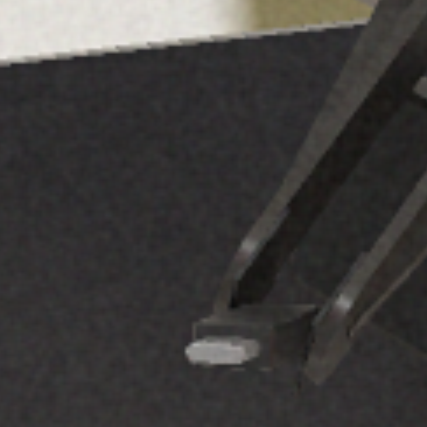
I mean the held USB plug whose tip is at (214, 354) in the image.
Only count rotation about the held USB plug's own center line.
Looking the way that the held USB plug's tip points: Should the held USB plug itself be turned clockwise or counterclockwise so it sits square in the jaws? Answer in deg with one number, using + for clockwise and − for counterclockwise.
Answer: -27.6
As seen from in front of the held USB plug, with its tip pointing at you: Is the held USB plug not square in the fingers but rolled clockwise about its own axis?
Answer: no
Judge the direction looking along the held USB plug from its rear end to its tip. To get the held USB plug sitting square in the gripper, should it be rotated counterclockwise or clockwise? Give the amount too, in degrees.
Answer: counterclockwise, 27.6°
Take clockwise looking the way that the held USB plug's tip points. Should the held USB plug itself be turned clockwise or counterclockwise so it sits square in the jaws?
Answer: counterclockwise
